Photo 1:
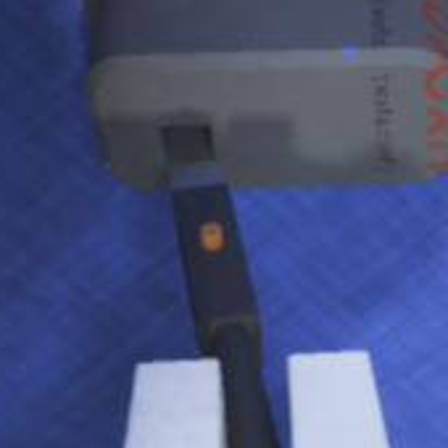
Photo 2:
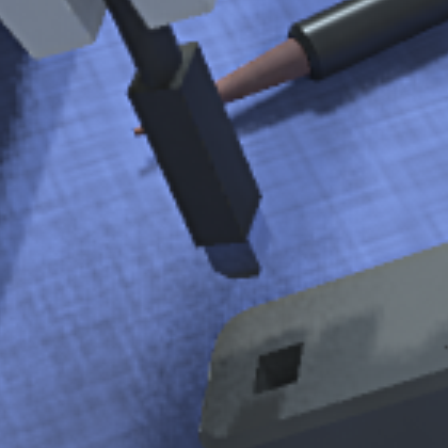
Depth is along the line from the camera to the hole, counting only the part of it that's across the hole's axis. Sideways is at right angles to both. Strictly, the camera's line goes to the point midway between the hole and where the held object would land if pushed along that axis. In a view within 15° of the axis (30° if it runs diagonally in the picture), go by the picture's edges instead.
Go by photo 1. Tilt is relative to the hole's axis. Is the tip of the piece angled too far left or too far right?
Too far left
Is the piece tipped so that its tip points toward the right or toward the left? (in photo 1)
Its tip points toward the left.
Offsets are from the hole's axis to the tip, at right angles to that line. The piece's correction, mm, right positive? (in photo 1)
-1 mm
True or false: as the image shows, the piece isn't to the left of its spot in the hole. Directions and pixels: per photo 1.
True
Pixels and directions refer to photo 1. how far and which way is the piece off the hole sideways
1 mm right
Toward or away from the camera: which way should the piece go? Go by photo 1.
Away from the camera
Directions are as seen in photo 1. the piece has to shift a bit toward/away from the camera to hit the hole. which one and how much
away, 6 mm
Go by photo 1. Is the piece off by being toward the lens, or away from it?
Toward the lens, 6 mm.
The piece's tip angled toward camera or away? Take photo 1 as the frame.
away
